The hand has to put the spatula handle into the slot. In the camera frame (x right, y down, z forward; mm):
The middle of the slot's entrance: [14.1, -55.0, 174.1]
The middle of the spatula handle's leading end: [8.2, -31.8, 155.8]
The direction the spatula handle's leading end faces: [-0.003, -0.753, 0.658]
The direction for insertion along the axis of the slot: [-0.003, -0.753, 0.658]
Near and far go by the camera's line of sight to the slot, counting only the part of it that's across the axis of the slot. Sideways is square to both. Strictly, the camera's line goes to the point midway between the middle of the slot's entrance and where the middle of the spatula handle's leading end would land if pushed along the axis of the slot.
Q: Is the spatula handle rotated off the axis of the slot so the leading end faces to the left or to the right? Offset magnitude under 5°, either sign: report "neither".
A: neither
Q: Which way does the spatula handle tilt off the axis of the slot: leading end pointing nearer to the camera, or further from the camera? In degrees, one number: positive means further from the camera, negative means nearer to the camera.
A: 0
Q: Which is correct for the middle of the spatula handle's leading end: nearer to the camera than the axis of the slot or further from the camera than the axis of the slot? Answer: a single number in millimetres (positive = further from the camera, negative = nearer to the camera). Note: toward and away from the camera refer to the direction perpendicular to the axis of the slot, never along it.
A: 0.8
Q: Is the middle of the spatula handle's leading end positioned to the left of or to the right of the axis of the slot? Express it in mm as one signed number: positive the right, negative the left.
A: -6.1
